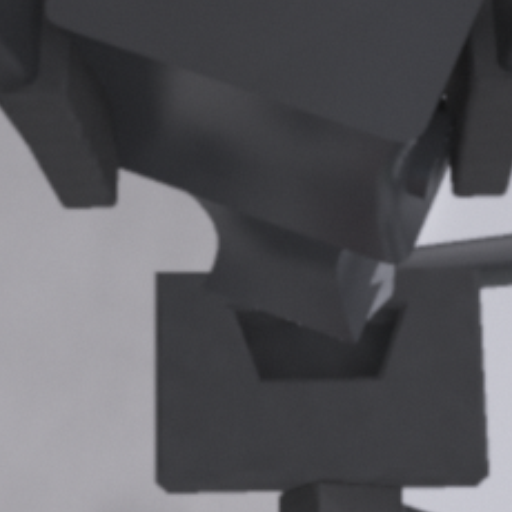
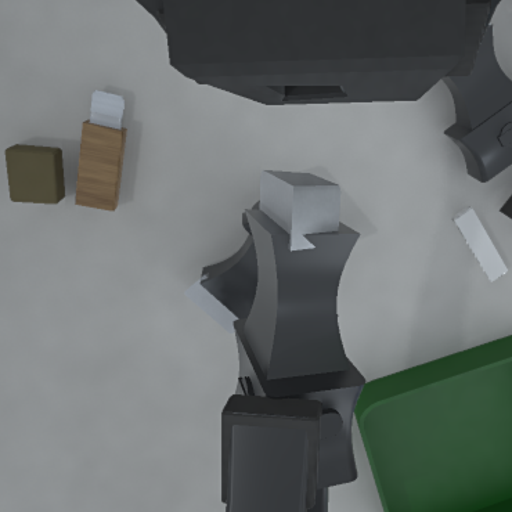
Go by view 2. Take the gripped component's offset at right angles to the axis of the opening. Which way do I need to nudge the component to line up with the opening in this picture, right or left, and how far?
Right, 2.2 mm

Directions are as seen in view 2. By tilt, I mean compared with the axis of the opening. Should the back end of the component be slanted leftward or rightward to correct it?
It should be slanted rightward.

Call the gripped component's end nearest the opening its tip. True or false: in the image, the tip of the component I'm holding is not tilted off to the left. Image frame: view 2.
True

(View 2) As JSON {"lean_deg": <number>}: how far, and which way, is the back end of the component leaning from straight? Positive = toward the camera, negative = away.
{"lean_deg": -3}

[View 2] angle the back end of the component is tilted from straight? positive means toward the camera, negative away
-3°

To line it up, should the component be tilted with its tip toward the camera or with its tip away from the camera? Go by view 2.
Tilt it 3° with its tip away from the camera.

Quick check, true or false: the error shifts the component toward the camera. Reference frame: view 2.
False

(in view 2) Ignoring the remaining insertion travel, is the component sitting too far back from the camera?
Yes.

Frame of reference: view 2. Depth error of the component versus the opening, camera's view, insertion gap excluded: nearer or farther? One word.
farther
